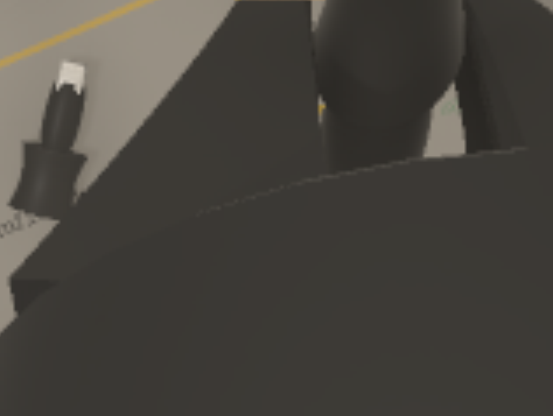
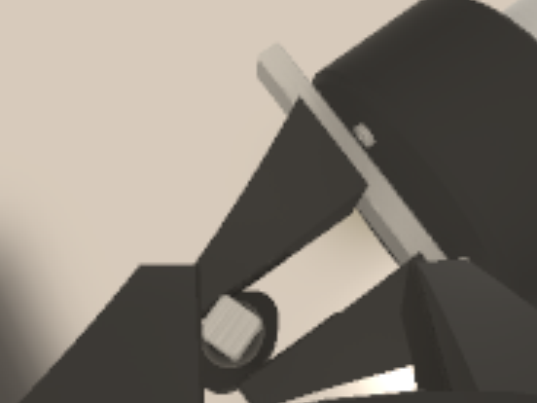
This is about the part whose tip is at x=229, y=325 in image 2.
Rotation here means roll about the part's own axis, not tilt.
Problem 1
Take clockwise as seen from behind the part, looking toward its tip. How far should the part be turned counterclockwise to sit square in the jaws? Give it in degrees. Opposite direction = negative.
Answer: 19

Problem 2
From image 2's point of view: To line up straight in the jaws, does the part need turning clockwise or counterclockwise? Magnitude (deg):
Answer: clockwise, 19 degrees

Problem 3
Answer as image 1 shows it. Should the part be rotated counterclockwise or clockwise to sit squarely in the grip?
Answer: counterclockwise

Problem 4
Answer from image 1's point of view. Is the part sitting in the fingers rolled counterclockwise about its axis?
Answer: no
